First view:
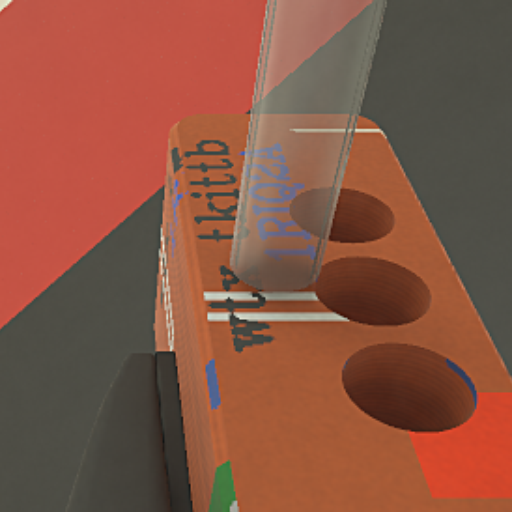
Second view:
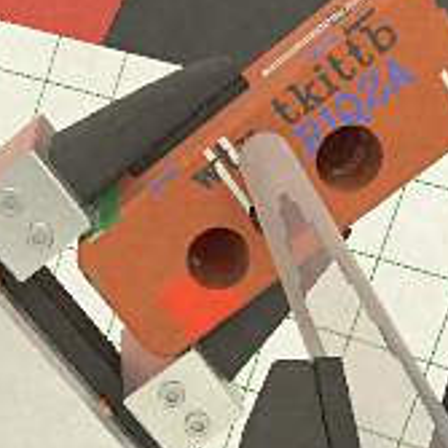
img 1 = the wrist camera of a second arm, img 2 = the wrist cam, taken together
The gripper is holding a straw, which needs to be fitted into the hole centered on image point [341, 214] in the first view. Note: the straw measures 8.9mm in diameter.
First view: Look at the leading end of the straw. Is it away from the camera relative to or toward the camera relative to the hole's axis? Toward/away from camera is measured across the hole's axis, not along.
toward
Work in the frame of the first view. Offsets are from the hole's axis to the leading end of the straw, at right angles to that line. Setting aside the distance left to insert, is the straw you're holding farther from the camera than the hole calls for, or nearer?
Nearer
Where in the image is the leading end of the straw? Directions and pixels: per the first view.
(274, 264)
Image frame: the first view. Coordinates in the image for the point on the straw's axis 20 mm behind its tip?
(314, 61)
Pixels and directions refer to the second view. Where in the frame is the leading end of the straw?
(265, 159)
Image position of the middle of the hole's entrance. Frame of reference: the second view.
(349, 159)
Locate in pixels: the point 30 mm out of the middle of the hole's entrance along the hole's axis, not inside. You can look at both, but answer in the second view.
(387, 198)
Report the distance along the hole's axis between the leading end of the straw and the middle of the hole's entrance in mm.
1 mm
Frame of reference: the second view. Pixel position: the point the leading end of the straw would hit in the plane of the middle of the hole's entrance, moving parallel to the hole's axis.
(264, 157)
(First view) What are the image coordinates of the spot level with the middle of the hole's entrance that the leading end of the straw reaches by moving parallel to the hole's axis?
(272, 273)
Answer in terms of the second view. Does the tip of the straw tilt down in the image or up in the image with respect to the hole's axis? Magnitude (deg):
up, 1 deg
